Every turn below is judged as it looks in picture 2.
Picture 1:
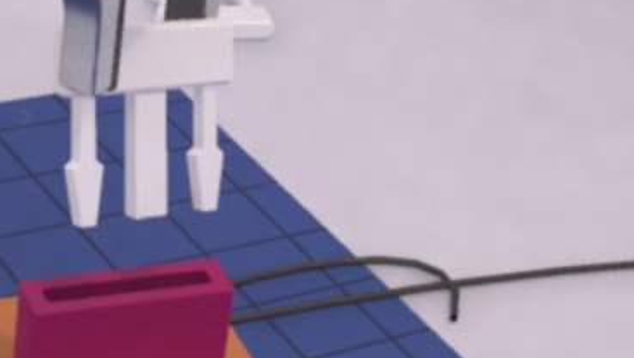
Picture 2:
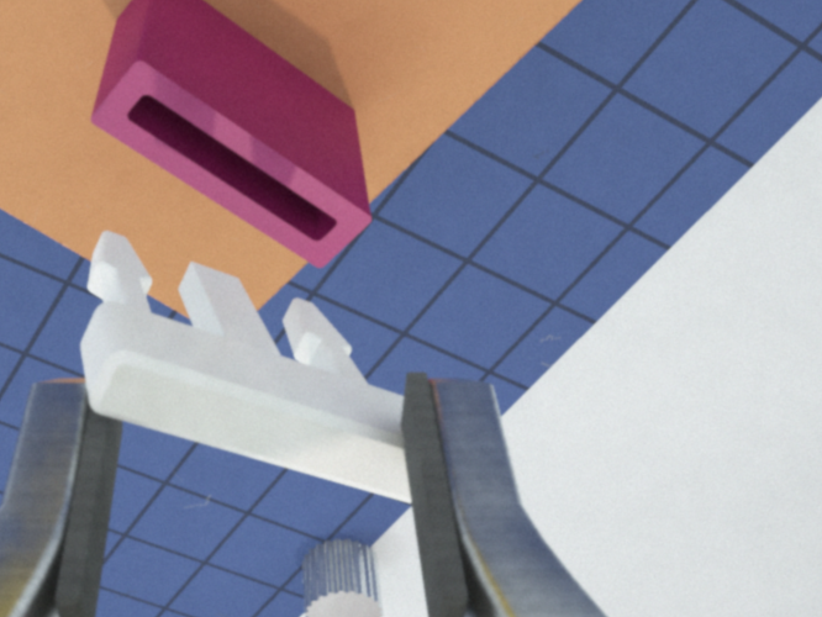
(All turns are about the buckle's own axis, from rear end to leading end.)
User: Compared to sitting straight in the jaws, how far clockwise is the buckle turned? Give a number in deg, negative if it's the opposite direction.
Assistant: 26
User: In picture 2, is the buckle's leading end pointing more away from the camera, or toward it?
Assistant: Away
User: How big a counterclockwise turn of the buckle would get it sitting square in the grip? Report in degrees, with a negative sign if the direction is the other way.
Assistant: 26
